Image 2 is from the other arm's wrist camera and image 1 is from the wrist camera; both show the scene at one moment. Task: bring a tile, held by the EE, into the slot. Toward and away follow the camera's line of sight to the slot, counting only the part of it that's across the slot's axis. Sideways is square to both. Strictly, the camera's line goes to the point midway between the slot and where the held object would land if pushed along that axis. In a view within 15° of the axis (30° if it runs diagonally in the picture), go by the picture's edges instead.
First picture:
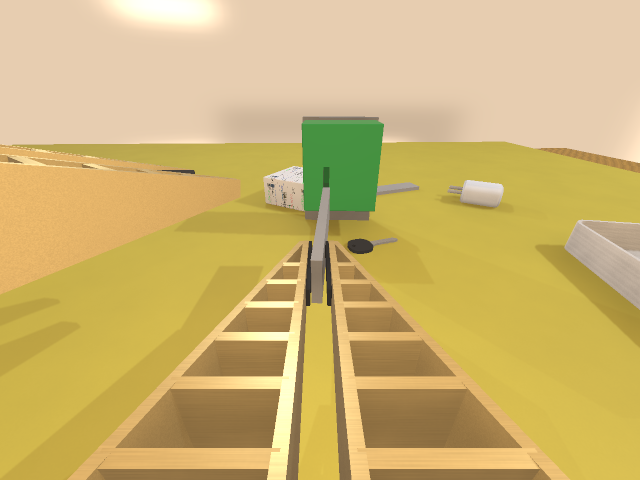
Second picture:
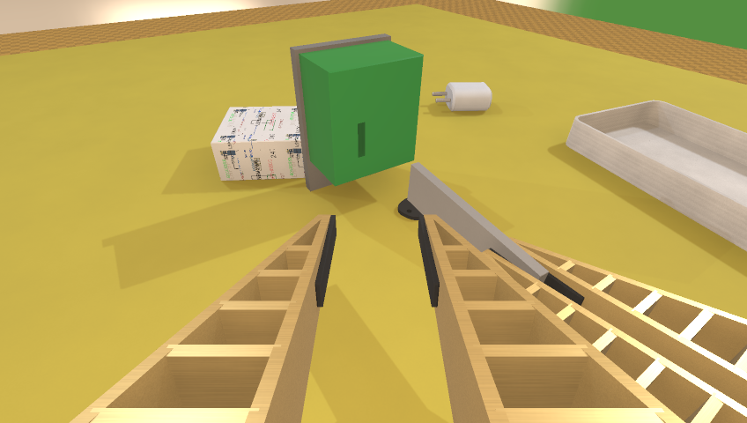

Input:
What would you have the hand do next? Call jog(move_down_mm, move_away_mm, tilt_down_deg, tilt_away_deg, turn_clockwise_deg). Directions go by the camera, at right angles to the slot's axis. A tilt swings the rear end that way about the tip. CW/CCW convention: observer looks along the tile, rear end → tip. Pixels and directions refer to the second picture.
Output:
jog(-0.5, -0.8, -3, 0, 0)
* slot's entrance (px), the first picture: (326, 180)
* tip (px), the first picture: (326, 203)
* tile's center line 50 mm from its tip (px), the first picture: (322, 238)
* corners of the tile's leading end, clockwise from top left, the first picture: (322, 187), (329, 187), (329, 218), (322, 218)
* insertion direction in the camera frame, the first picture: [0.03, -0.48, 0.88]
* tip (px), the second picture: (412, 181)
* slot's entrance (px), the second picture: (361, 140)
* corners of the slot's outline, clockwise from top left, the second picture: (357, 123), (365, 121), (365, 155), (358, 157)
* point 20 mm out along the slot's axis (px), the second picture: (378, 153)
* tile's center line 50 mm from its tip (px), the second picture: (472, 235)
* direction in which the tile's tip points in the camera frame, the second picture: [-0.50, -0.57, 0.65]
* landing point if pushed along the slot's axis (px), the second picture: (361, 141)
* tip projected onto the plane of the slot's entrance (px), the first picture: (326, 181)
